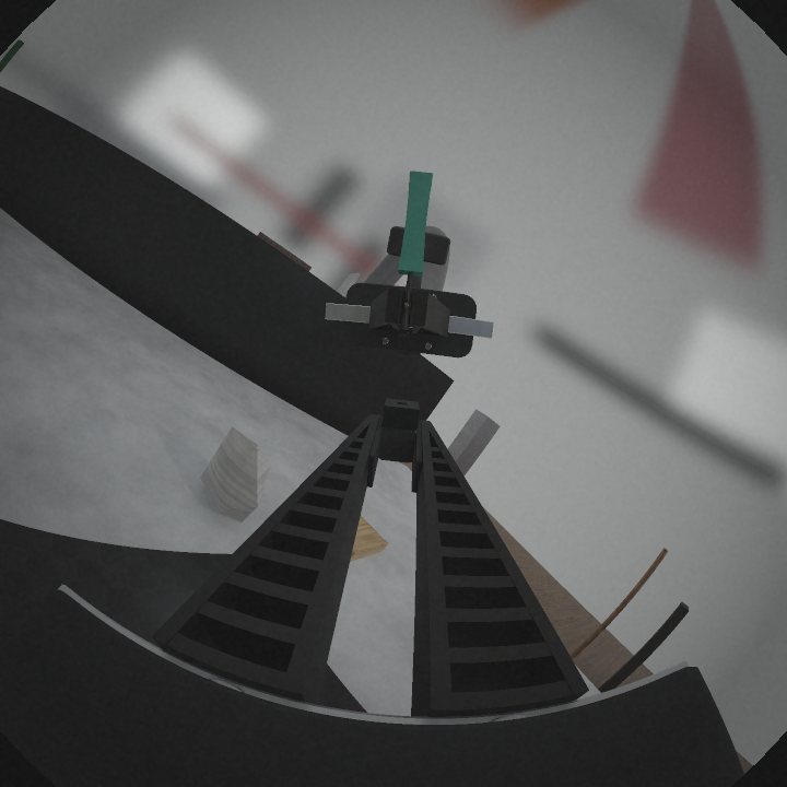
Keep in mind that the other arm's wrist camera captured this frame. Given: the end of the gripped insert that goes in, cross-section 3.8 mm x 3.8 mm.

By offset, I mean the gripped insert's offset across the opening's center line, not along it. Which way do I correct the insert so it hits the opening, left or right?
right
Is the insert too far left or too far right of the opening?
left
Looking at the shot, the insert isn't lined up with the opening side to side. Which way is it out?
Left
